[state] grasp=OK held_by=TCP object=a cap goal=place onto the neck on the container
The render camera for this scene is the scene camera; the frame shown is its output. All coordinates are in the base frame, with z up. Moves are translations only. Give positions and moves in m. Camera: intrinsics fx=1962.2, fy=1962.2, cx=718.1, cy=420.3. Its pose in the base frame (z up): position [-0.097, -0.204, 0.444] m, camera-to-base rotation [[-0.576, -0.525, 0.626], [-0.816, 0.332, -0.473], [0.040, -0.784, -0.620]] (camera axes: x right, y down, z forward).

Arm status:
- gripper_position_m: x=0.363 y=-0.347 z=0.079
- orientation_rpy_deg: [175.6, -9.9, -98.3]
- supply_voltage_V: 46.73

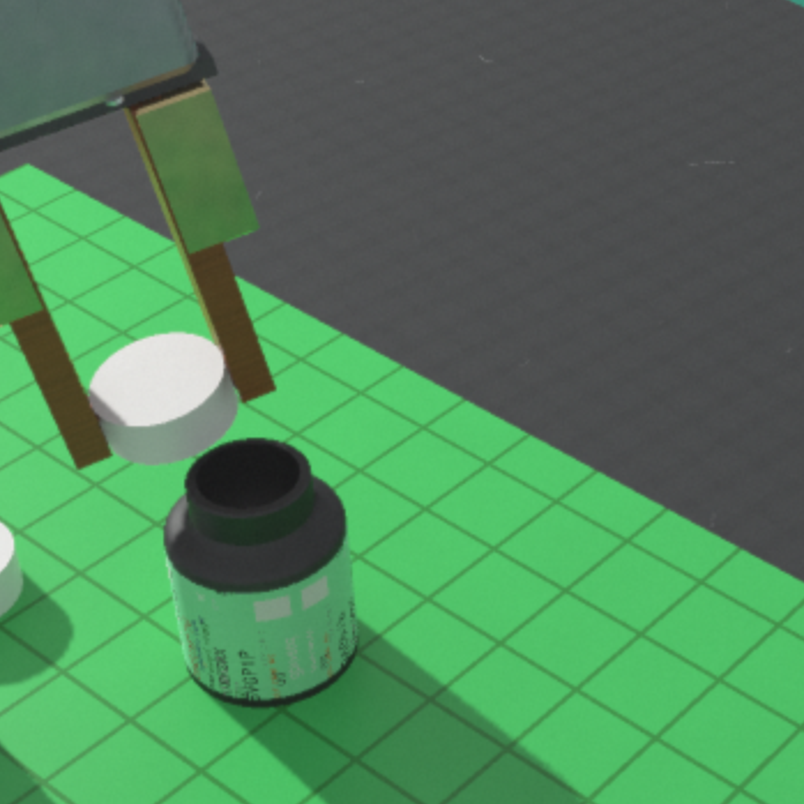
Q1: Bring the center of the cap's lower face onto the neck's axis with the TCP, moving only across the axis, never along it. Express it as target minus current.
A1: x=-0.029 y=-0.010 z=0.000

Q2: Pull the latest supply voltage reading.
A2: 46.73 V
